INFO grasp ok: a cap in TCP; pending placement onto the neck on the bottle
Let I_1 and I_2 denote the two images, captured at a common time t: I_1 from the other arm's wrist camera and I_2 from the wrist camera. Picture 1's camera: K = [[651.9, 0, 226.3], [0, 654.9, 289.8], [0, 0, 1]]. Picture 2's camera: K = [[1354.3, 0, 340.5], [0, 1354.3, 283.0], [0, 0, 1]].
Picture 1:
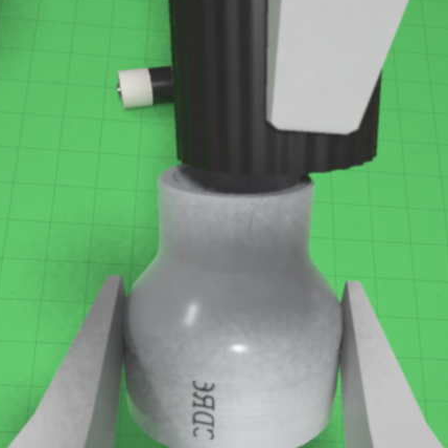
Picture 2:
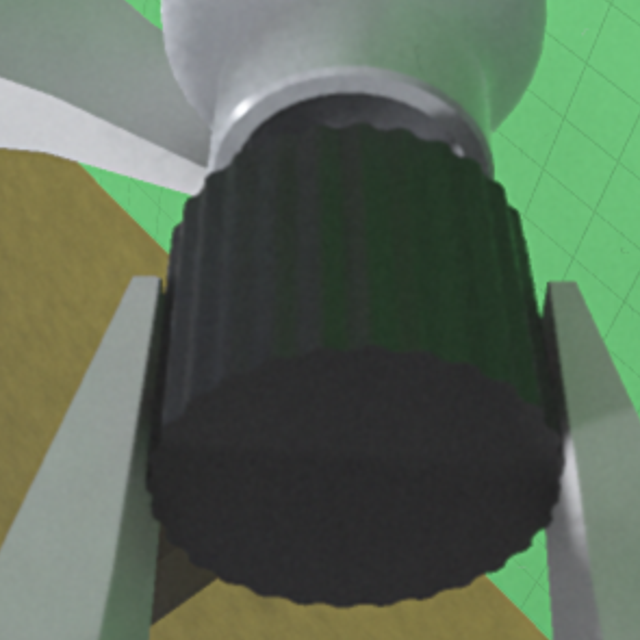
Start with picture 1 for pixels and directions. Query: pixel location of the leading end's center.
(275, 153)
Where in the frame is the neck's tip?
(236, 176)
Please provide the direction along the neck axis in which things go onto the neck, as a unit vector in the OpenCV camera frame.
[-0.02, 0.91, 0.41]
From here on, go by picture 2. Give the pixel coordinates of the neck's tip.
(350, 186)
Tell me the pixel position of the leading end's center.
(348, 266)
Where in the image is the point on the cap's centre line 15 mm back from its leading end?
(352, 384)
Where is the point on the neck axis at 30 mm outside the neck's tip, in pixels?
(346, 444)
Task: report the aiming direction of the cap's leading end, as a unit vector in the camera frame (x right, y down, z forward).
[-0.02, -0.69, 0.73]
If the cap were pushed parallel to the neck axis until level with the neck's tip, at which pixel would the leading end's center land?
(348, 239)
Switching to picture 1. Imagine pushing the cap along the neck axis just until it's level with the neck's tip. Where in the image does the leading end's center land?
(274, 175)
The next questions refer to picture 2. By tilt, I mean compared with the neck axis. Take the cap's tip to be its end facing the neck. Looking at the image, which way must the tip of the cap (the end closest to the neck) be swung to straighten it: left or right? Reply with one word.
right
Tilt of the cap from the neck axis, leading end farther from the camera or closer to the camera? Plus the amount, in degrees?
2 deg farther
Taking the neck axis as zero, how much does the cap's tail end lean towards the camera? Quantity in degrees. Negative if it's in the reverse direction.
2
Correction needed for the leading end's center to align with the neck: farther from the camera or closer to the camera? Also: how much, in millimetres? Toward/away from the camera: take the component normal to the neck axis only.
6.8 mm closer
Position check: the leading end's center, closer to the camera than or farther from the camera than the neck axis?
farther
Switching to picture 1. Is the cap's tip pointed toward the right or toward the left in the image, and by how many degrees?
Toward the right, 3°
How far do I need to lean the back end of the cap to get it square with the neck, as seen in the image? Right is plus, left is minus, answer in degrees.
3°
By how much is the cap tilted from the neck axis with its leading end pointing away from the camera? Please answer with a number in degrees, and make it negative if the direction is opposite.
-2
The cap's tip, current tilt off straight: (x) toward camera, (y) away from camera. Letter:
x
